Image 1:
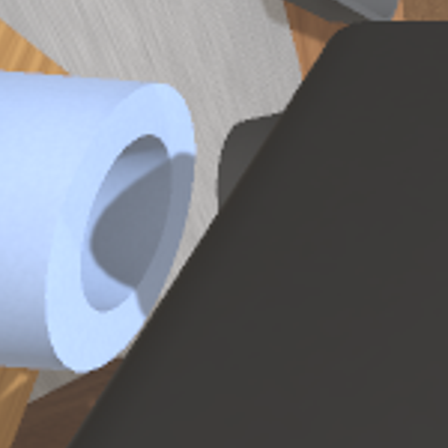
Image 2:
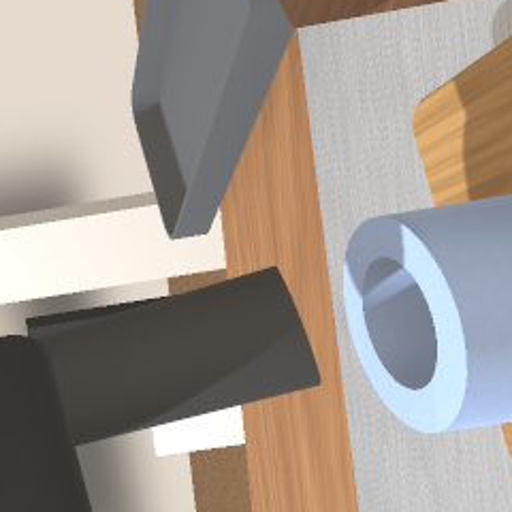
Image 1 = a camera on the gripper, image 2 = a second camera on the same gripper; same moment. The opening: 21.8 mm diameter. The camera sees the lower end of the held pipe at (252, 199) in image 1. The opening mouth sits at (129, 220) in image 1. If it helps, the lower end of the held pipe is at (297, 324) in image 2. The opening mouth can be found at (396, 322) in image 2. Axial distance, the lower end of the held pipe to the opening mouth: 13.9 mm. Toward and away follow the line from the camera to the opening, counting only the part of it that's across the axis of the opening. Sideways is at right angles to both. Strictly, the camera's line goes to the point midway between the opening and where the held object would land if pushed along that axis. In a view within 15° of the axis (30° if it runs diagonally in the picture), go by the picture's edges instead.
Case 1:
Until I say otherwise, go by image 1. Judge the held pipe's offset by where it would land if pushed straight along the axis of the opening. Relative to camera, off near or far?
Far
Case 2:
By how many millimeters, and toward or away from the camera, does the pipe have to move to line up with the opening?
3.1 mm toward the camera.
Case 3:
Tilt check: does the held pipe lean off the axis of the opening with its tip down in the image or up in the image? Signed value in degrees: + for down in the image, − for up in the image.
17
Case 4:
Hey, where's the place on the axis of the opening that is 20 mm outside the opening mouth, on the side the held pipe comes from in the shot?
(283, 232)
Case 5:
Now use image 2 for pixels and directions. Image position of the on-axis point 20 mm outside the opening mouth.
(272, 341)
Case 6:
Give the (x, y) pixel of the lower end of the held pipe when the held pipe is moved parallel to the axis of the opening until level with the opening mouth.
(380, 311)
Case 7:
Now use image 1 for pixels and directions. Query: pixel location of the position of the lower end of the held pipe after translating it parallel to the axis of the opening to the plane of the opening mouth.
(148, 191)
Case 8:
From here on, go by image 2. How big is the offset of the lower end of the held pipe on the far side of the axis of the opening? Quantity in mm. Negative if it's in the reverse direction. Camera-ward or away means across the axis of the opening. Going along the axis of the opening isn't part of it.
4.4
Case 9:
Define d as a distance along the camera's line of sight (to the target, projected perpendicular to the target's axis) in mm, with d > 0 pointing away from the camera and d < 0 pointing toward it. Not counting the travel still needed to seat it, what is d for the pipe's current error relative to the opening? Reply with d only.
4.4
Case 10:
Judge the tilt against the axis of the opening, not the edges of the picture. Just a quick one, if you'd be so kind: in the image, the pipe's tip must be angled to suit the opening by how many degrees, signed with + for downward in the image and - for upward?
+7°
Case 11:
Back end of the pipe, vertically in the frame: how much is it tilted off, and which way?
7°, down
